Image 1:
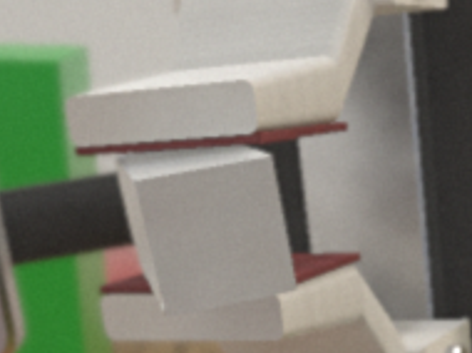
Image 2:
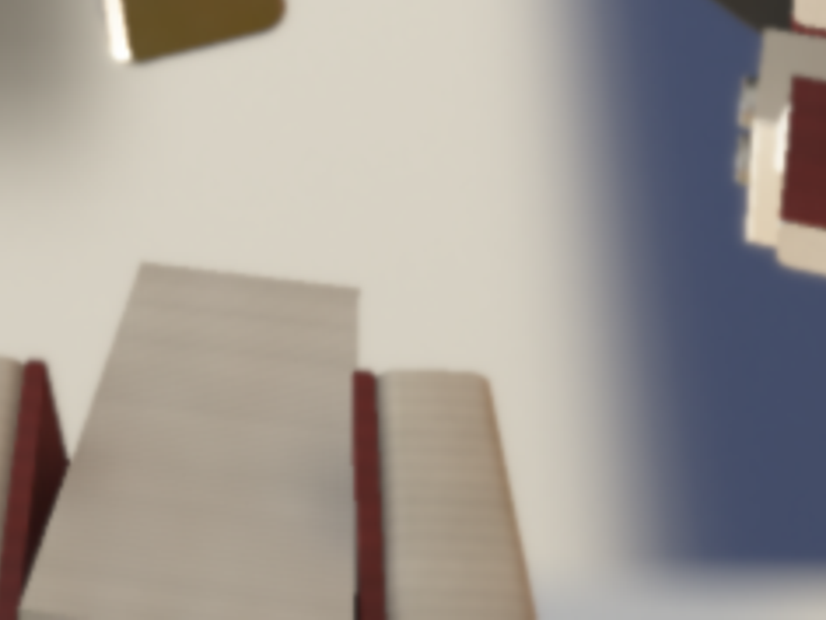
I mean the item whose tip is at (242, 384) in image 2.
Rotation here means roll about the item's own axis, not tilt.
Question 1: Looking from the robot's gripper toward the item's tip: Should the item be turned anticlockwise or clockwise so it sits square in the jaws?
Anticlockwise
